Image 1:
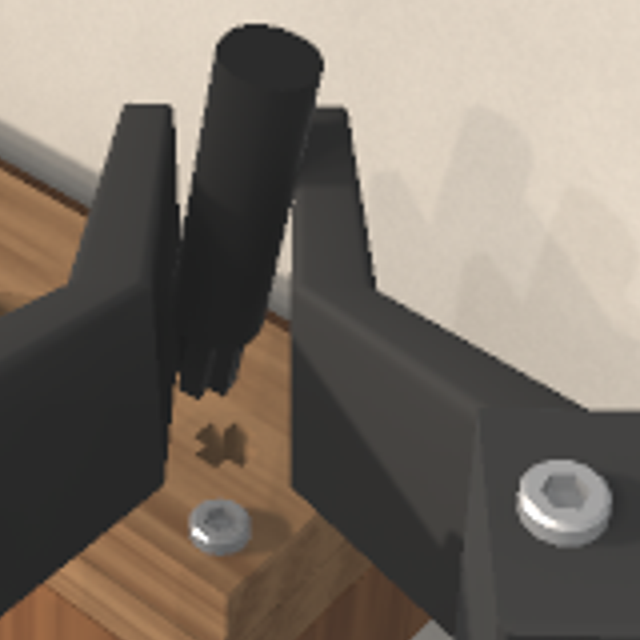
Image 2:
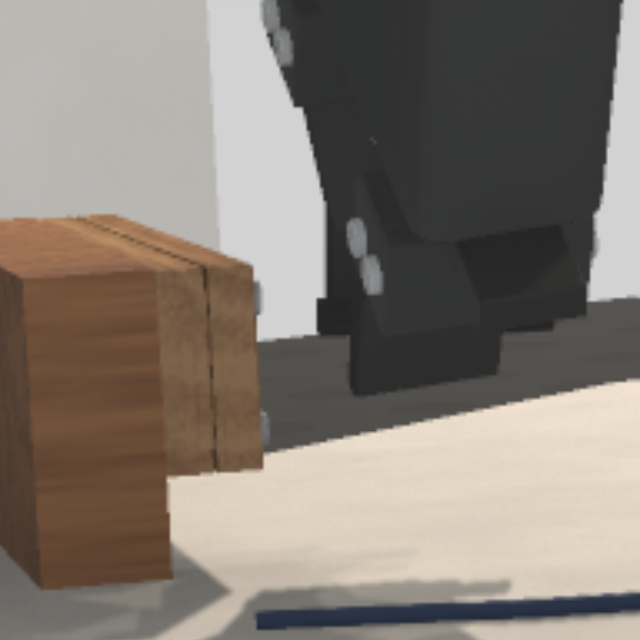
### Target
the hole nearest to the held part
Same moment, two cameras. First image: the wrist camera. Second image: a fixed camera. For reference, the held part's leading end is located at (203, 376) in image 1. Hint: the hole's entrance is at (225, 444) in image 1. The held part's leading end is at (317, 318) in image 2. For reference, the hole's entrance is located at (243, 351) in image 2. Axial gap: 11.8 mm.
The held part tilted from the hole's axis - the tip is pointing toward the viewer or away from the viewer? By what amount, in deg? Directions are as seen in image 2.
9 degrees away

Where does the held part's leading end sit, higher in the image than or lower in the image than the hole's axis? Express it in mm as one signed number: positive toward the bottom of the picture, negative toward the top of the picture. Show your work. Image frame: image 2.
Tip at (317, 318), hole at (243, 351)
Gap along the axis ≈ 11.8 mm
Pushed straight in, it lands at (242, 323)
Its miss has a component of 27.4 px toward the top of the picture
Scale that way ≈ 6.57 px/mm
Offset = 27.4 / 6.57 = 4.2 mm
Final answer: -4.2

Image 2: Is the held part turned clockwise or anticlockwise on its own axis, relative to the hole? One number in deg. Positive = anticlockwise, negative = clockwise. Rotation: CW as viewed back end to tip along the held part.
13

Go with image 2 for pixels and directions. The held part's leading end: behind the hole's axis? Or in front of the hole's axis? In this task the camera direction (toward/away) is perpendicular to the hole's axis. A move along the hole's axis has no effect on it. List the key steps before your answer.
Image 2: tip at (317, 318), hole at (243, 351)
Image 1: tip at (203, 376), hole at (225, 444)
Let g be the gap along the axis, d the offset away from image 2's camera, and s the offset downward in image 2
s ≈ -4.2 mm
In image 2 it looks 11.7 mm out along the axis: 0.98 g - 0.19 d = 11.7
In image 1 it looks -2.3 mm across the axis (right is positive): -0.71 d + 0.7 s = -2.3
Solving: g = 11.8 mm, d = -0.9 mm
Final answer: In front

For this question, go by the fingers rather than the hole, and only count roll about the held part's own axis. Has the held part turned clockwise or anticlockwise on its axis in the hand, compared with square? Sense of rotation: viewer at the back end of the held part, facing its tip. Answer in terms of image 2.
Clockwise

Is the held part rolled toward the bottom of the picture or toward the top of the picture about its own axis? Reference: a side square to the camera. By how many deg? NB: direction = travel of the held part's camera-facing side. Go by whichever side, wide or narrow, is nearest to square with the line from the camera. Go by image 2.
Can't tell exactly from this view: somewhere between 3 degrees up and 40 degrees down. A closer look or another angle would help.
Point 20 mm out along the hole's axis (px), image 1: (233, 279)
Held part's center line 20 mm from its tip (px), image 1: (237, 211)
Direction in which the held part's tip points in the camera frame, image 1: [-0.16, 0.76, 0.63]
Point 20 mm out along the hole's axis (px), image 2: (370, 341)
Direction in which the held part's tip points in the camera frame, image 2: [-1.00, 0.06, 0.00]
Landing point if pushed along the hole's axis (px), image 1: (200, 471)
